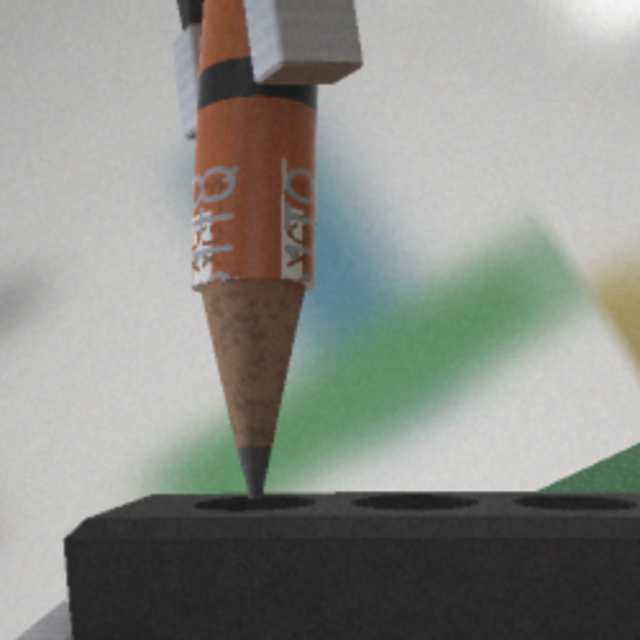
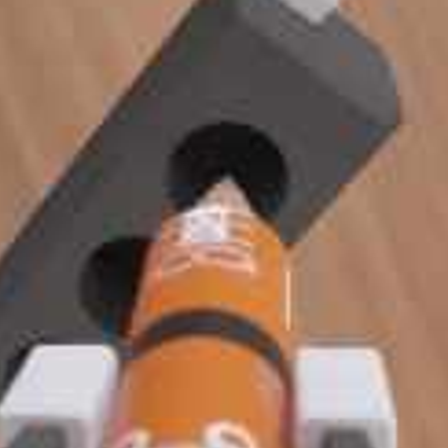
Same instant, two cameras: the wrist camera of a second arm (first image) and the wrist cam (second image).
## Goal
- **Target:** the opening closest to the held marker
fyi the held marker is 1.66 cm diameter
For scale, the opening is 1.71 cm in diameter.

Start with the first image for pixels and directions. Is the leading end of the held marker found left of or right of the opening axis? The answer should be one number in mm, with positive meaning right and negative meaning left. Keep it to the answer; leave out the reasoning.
0.0
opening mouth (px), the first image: x=256, y=502
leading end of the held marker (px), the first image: x=255, y=498
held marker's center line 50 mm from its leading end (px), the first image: x=256, y=136
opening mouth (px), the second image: x=227, y=180
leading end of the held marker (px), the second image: x=227, y=181
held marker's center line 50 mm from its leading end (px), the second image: x=207, y=367
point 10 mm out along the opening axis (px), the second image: x=224, y=208
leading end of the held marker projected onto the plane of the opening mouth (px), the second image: x=227, y=180
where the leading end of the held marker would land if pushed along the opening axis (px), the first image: x=256, y=502
